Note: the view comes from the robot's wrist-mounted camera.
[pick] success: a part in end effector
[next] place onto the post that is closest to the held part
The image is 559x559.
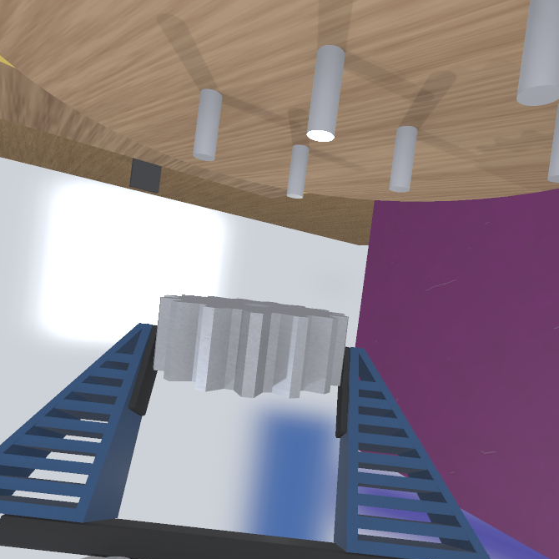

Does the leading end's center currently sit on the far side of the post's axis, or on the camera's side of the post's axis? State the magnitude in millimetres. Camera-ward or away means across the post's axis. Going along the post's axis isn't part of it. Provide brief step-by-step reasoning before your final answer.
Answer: Leading end at (257, 305), post at (320, 136)
Gap along the axis ≈ 54.7 mm
Pushed straight on, it lands at (280, 123)
Its miss has a component of 6.5 px towards the camera
Scale that way ≈ 1.35 px/mm
Offset = 6.5 / 1.35 = 4.8 mm
=> camera's side, 4.8 mm

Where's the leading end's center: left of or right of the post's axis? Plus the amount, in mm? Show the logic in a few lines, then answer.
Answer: Leading end at (257, 305), post at (320, 136)
Gap along the axis ≈ 54.7 mm
Pushed straight on, it lands at (280, 123)
Its miss has a component of 41.4 px left
Scale that way ≈ 3.28 px/mm
Offset = 41.4 / 3.28 = 12.6 mm
=> left, 12.6 mm
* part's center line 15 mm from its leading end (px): (251, 354)
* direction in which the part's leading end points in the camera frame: [0.11, -0.99, -0.03]
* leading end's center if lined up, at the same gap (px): (297, 309)
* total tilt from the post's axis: 1 deg
